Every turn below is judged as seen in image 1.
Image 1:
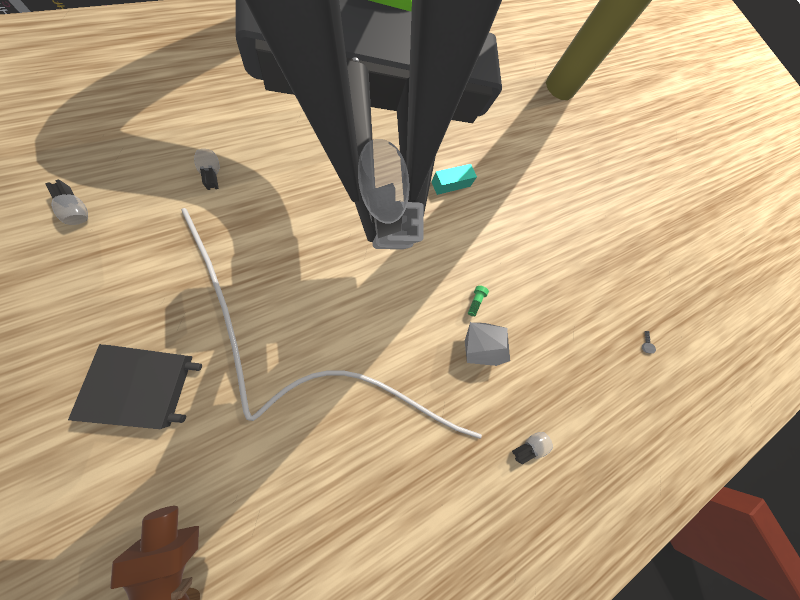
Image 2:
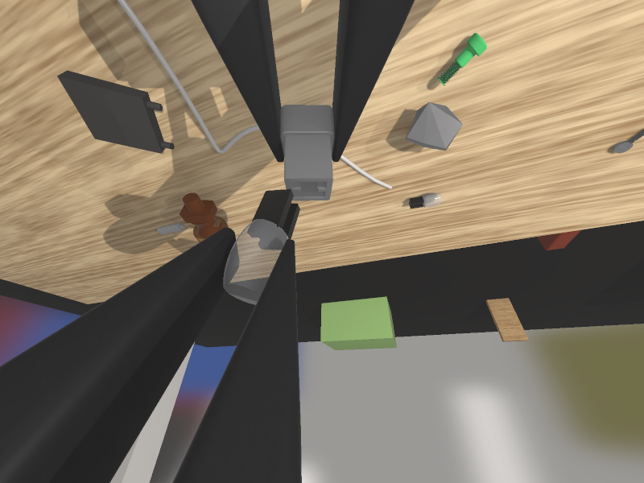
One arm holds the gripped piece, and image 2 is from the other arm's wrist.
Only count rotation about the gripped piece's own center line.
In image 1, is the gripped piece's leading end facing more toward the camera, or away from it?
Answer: Away

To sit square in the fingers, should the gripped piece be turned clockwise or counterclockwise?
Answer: Clockwise

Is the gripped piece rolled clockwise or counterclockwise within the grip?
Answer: Counterclockwise
